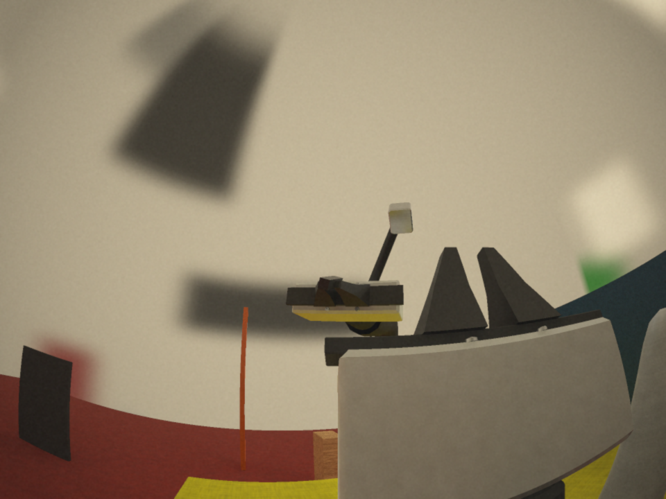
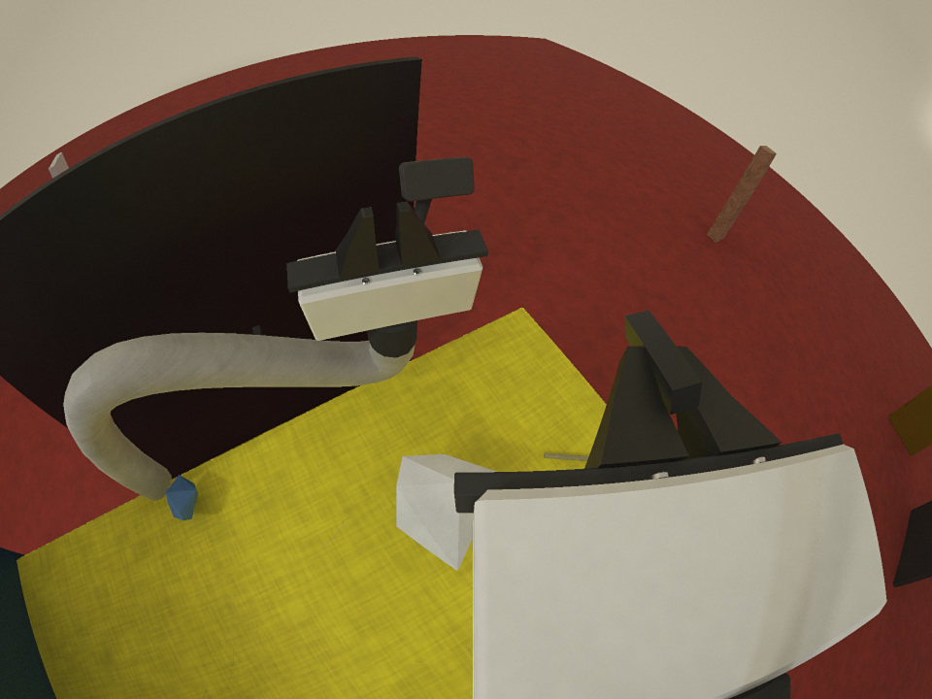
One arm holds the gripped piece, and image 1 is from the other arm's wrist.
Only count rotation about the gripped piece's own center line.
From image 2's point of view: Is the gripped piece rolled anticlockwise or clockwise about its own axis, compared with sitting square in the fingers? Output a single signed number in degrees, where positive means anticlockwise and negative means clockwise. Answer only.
16
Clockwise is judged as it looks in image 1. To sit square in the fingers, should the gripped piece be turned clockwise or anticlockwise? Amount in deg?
anticlockwise, 16 degrees
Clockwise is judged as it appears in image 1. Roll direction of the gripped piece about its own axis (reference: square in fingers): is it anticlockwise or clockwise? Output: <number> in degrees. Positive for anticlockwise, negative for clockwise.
-16
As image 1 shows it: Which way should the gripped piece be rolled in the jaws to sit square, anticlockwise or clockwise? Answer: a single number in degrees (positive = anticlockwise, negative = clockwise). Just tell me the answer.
16
